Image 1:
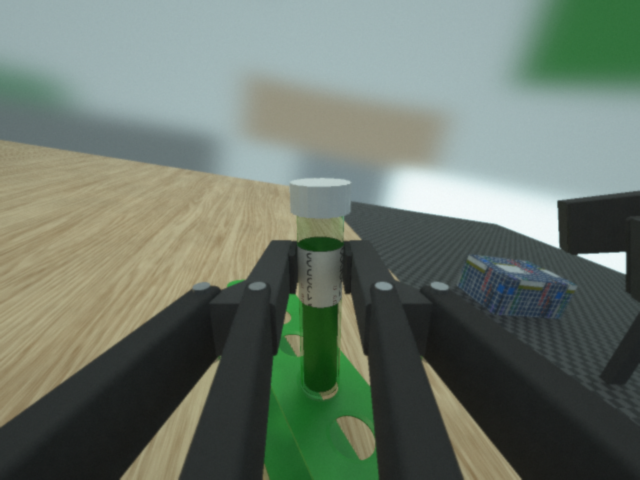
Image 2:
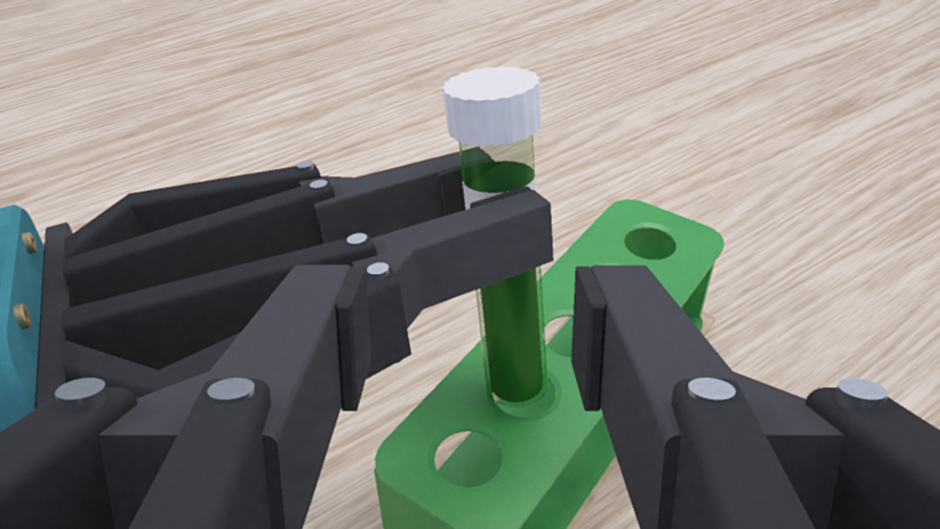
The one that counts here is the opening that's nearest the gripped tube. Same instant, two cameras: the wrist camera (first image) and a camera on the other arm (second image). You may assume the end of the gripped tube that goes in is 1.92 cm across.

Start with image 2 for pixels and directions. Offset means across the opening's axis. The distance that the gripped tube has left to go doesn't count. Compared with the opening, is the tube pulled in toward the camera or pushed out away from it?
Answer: Pulled in
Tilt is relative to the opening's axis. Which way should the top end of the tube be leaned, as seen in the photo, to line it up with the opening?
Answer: Right
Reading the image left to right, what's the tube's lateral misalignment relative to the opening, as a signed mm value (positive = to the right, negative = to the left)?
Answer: -2.1 mm
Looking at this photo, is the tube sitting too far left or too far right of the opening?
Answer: It's sitting too far left.
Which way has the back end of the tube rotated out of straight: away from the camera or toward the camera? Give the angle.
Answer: Away from the camera, 9.0°
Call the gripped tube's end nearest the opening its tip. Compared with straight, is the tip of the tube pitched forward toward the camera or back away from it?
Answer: The tip is pitched forward toward the camera.
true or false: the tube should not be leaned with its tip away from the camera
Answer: false
